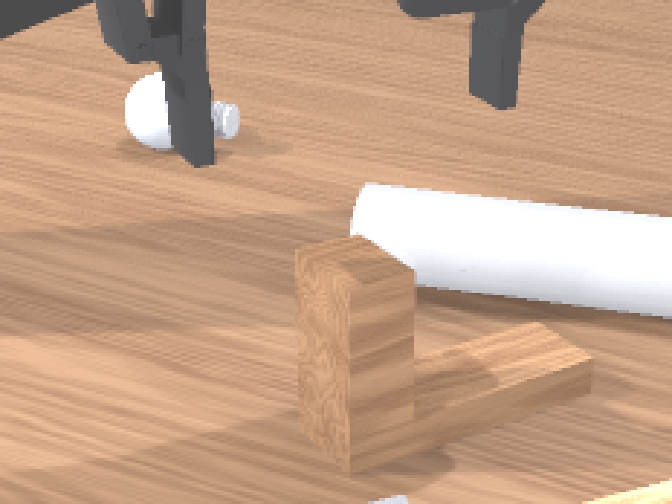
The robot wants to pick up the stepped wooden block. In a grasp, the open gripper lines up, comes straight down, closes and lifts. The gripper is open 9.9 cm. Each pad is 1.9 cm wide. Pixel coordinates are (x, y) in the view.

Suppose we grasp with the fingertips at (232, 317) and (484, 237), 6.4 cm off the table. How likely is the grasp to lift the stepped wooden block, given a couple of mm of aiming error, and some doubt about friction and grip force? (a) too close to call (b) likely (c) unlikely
b
